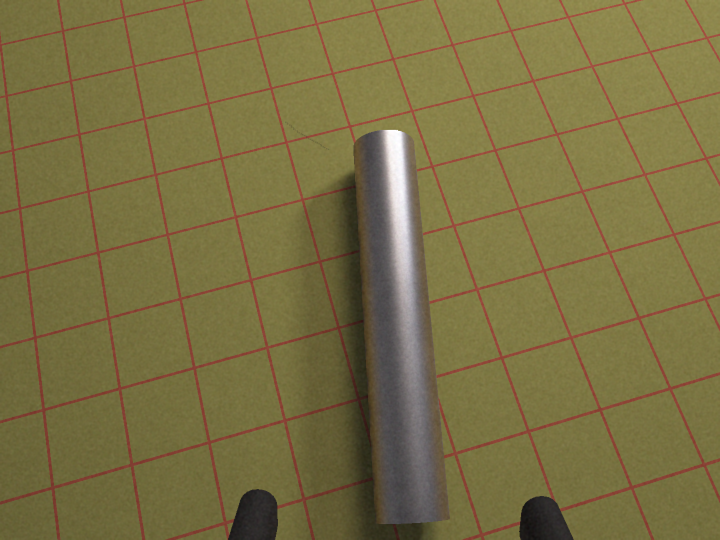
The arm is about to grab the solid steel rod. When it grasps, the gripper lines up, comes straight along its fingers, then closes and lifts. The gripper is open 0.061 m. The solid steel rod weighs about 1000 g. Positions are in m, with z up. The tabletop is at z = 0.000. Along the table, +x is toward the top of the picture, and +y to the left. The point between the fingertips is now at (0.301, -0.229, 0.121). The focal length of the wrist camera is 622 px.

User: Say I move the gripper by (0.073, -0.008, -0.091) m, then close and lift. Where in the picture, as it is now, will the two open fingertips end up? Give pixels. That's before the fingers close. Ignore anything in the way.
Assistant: (330, 321) and (472, 324)

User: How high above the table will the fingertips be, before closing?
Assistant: 0.030 m

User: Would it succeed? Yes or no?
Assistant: No
